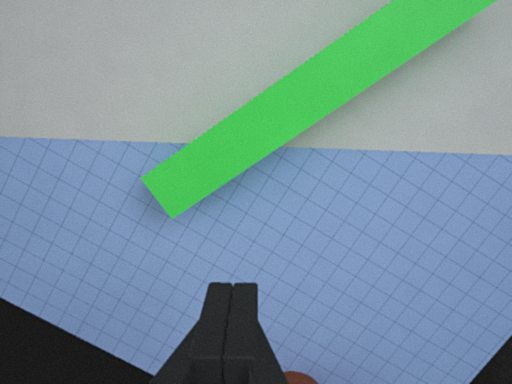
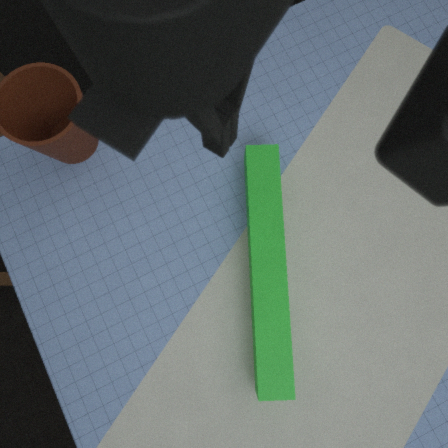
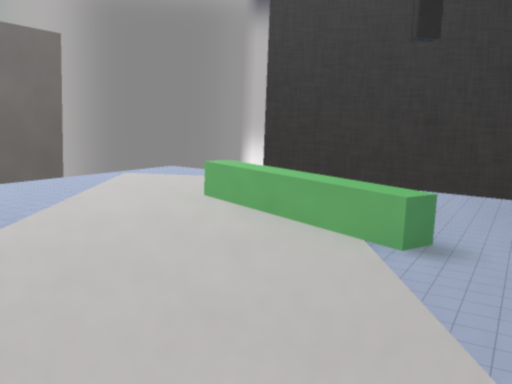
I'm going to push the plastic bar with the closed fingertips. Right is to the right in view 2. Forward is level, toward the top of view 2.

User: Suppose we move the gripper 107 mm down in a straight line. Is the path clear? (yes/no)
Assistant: yes
